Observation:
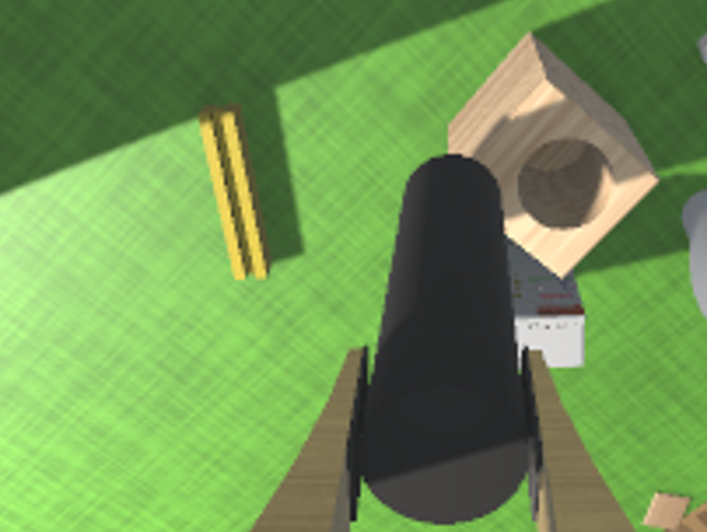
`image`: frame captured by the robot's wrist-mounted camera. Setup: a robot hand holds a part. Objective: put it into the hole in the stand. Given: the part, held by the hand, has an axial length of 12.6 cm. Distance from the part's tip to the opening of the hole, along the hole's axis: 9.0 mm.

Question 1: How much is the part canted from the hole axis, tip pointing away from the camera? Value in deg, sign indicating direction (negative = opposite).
+1
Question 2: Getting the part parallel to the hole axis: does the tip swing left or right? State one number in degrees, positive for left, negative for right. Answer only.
+1
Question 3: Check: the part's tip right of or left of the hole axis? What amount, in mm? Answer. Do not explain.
Left, 35 mm
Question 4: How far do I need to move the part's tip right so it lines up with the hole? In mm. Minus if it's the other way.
+35
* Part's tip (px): (452, 202)
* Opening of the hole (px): (565, 185)
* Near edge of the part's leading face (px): (443, 154)
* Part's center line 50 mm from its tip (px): (450, 273)
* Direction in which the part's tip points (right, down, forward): [-0.05, -0.48, 0.87]
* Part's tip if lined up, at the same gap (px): (569, 195)
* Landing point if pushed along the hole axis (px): (452, 191)
